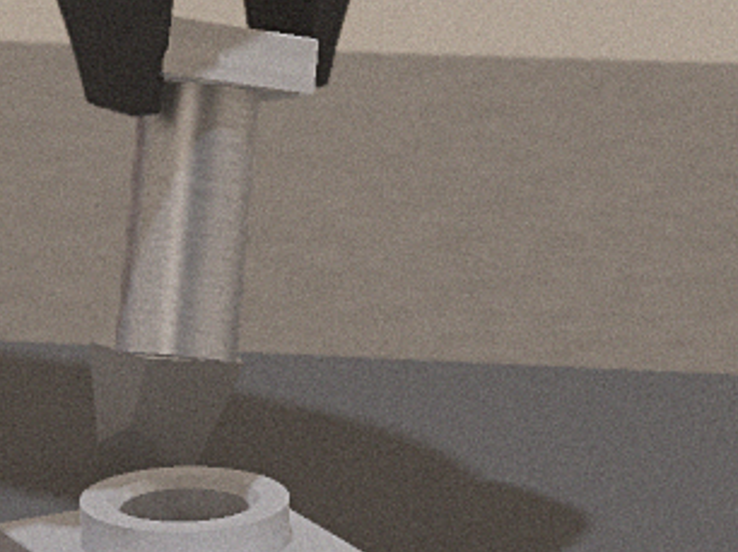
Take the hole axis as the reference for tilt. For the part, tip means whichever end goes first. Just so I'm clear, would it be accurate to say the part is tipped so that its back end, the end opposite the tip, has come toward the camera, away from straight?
No
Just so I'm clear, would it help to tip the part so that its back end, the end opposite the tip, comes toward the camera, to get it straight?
Yes
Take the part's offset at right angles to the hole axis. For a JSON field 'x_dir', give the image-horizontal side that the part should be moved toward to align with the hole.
right
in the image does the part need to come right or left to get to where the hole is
right
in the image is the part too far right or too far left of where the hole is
too far left
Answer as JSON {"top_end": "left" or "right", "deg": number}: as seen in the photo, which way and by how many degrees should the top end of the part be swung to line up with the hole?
{"top_end": "left", "deg": 7}
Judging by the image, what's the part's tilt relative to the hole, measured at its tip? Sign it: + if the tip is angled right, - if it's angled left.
-7°
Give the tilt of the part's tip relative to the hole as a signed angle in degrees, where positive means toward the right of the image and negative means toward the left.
-7°
